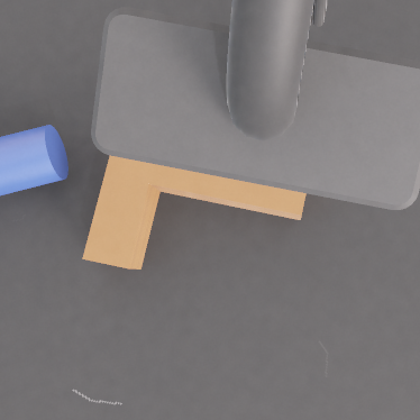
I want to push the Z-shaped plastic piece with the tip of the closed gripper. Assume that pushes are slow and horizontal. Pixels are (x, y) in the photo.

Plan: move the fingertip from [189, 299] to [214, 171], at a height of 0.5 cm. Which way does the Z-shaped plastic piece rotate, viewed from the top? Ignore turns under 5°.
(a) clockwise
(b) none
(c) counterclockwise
b
